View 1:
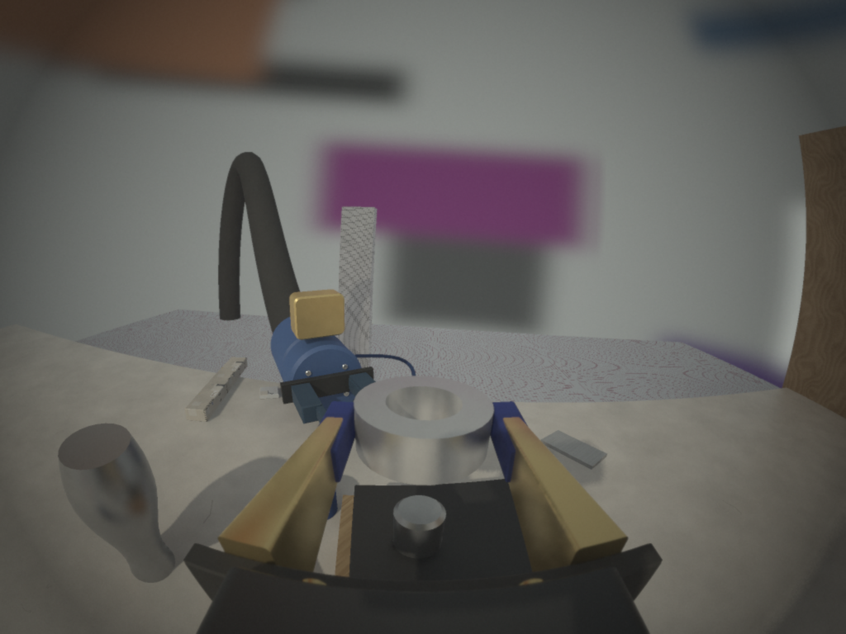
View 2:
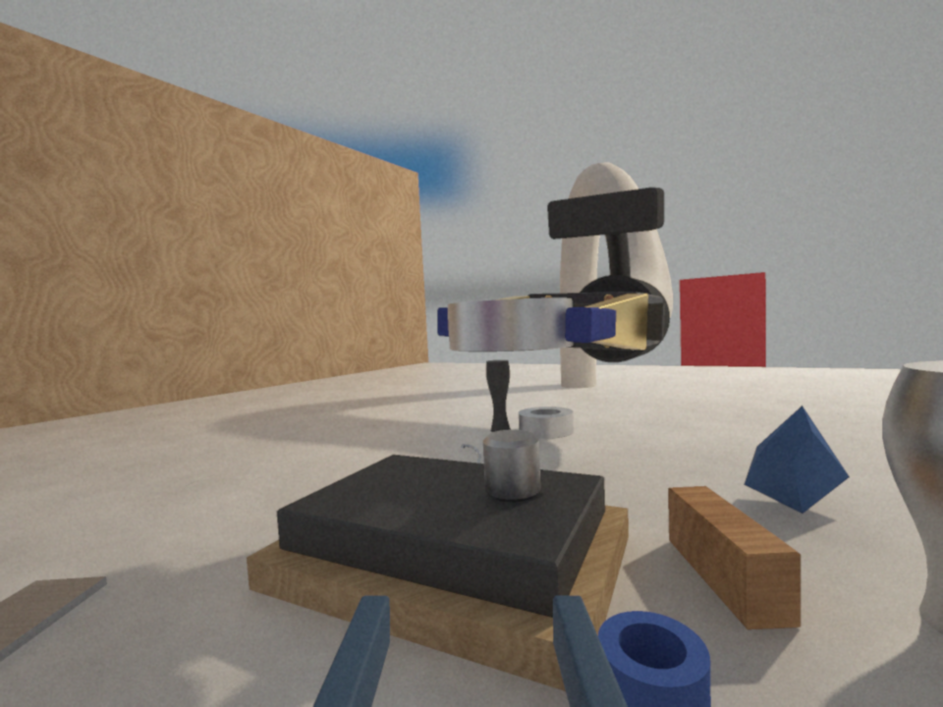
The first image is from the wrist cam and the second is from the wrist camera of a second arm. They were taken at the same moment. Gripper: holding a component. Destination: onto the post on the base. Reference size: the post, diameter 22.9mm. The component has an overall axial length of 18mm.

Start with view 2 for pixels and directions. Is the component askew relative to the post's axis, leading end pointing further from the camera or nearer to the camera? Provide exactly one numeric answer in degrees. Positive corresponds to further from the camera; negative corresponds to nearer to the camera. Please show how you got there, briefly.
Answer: If it were straight, the component would be seen about 87° from end-on
It's seen about 86° from end-on
Its rear end leans 87 - 86 = 1° nearer to the camera, so its leading end points further from the camera
Answer: 1

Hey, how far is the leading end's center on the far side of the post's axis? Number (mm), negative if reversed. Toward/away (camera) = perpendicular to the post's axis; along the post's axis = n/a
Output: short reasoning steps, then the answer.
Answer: View 2: leading end at (510, 347), post at (510, 435)
View 1: leading end at (421, 443), post at (420, 509)
Let g be the gap along the axis, d the offset away from view 2's camera, and s the offset to the right in view 2
s ≈ 1.7 mm
In view 2 it looks 35.0 mm out along the axis: 0.97 g + 0.25 d = 35.0
In view 1 it looks 24.9 mm out along the axis: 0.71 g - 0.6 d - 0.37 s = 24.9
Solving: g = 36.1 mm, d = 0.1 mm
Answer: 0.1

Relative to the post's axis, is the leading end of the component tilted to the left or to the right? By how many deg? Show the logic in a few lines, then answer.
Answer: Leading end at (510, 347)
10 mm back along its center line: (509, 322)
If it were straight, that would be at (509, 322)
The difference has a component of 0.3 px to the right
At about 2.49 px/mm, that's 0.3 / 2.49 = 0.1 mm
Its rear end leans asin(0.1 / 10) = 1° that way, so its leading end points to the left
Answer: left, 1°
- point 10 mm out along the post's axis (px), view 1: (421, 492)
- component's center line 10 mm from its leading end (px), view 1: (423, 421)
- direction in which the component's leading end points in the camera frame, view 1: [-0.05, 0.98, 0.20]
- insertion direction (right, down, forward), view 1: [-0.06, 0.98, 0.20]
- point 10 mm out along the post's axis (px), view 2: (509, 411)
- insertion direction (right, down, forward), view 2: [0.05, 1.00, 0.07]
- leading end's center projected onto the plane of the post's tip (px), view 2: (514, 435)
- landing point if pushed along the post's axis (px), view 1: (416, 510)
